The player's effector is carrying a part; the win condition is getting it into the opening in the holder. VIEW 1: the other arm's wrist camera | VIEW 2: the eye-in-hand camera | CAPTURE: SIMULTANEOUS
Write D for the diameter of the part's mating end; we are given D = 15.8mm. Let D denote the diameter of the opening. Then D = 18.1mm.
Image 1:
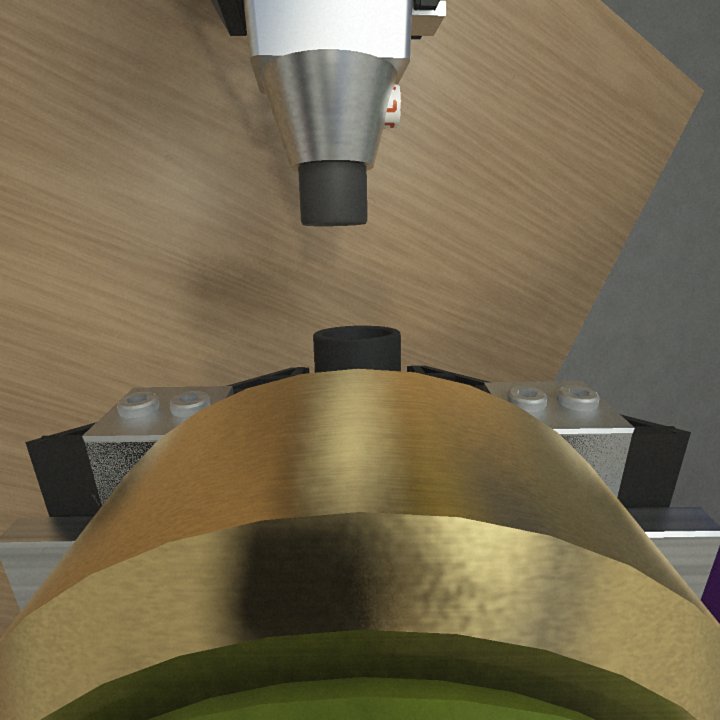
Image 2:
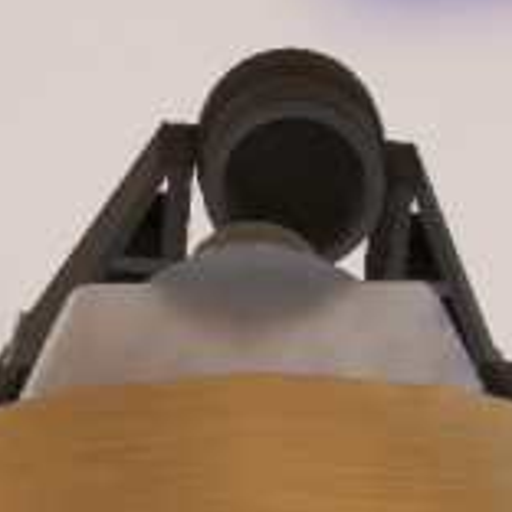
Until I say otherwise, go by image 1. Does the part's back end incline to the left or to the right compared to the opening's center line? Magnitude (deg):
0.0 degrees

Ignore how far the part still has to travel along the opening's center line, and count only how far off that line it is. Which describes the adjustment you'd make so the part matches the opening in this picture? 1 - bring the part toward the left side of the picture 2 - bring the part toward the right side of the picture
2

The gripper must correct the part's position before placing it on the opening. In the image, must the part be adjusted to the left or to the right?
To the right

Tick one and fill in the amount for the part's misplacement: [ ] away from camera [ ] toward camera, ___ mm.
Toward camera, 4.0 mm
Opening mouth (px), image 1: (356, 332)
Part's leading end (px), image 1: (334, 224)
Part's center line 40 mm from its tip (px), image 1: (327, 33)
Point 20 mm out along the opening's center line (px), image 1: (354, 253)
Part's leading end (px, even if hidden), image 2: (253, 288)
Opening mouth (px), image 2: (293, 188)
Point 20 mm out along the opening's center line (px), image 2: (298, 237)
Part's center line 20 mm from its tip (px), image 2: (253, 358)
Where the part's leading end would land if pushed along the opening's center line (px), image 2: (253, 216)
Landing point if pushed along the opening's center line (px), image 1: (338, 335)

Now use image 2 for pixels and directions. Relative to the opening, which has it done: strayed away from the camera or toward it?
away

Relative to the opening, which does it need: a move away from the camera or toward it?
toward

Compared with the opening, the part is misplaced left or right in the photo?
Left

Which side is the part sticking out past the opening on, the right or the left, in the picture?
left
